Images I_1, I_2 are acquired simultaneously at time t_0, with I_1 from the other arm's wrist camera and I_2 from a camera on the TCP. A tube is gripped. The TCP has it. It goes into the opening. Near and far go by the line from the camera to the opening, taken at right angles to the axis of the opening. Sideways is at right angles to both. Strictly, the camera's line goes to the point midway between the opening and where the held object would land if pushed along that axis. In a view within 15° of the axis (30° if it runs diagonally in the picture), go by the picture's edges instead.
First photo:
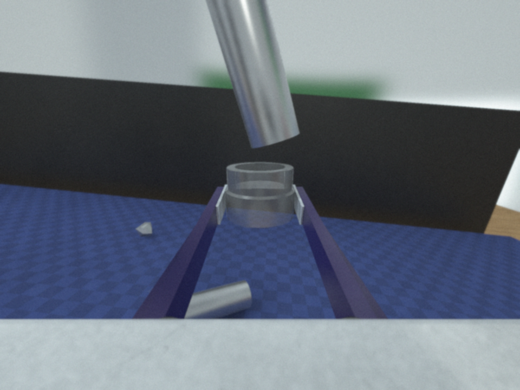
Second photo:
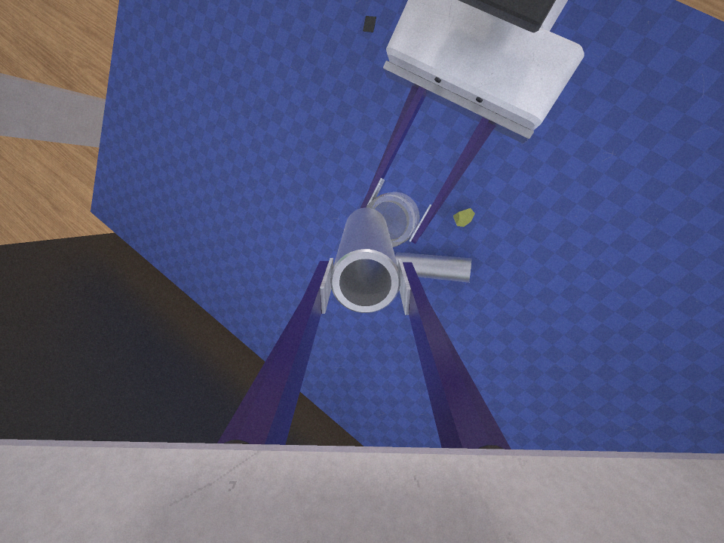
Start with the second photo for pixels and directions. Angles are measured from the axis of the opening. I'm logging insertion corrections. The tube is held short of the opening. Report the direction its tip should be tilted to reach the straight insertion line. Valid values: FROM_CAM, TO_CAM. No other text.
TO_CAM

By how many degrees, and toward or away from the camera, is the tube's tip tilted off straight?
12 degrees, away from the camera.

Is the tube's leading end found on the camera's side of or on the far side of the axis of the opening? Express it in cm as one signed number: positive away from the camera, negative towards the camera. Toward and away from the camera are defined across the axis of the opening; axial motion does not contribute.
1.29

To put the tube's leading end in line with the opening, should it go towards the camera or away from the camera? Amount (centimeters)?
towards, 1.29 cm

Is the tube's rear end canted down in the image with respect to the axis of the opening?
yes
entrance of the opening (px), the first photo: [260, 166]
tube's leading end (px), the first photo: [275, 140]
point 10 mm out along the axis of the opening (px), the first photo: [260, 151]
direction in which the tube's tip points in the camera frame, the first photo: [0.29, 0.90, 0.31]
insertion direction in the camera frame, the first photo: [0.00, 0.96, 0.28]
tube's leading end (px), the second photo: [366, 228]
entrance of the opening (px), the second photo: [386, 222]
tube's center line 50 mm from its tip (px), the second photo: [365, 247]
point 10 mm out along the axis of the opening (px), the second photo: [383, 224]
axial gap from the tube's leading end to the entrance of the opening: 1.65 cm
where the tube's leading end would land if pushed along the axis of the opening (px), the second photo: [371, 225]
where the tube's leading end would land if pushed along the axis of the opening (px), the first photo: [274, 164]
